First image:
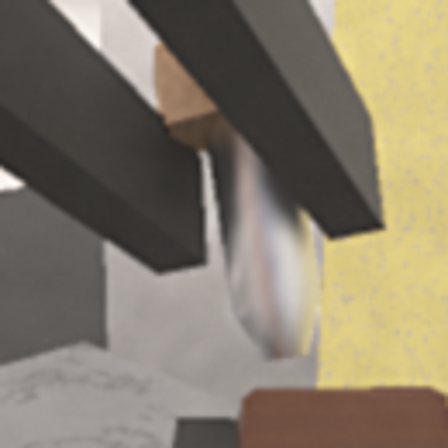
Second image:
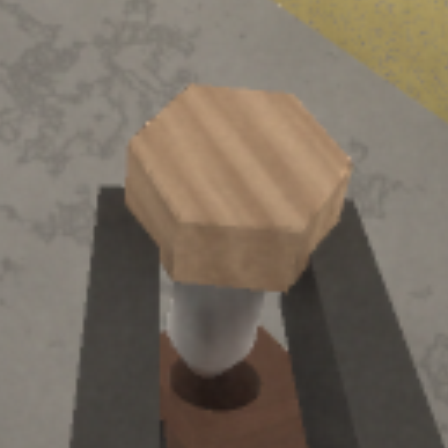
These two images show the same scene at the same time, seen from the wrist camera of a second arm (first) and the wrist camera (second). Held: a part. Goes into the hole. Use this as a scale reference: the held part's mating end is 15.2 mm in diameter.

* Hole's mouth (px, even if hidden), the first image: (310, 407)
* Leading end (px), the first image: (285, 358)
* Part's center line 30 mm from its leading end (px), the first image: (257, 180)
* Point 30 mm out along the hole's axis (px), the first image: (299, 244)
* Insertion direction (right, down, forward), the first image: [0.06, 0.91, -0.41]
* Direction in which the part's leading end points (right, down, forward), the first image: [0.16, 0.98, -0.08]
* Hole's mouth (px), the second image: (214, 379)
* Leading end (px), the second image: (206, 359)
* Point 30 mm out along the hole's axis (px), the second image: (227, 236)
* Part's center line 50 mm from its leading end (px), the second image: (239, 161)
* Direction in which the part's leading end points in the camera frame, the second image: [-0.06, 0.78, 0.63]
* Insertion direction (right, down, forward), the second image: [-0.06, 0.95, 0.32]
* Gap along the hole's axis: 8 mm
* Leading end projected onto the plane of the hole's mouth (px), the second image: (203, 394)
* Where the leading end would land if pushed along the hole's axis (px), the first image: (288, 402)
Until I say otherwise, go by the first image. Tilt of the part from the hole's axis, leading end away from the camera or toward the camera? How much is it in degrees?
Away, 19 deg
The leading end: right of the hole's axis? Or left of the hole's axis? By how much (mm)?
Left, 3 mm
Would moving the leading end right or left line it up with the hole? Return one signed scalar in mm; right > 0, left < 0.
3
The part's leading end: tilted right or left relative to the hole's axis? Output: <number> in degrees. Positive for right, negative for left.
6
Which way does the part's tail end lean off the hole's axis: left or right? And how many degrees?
Left, 6 deg
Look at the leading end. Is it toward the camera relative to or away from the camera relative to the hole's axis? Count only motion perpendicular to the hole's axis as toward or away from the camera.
Toward
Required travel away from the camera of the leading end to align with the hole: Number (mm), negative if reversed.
3
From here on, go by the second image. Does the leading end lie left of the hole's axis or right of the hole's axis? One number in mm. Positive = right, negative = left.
-2
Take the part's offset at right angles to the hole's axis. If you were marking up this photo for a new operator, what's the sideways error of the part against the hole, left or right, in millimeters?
Left, 2 mm
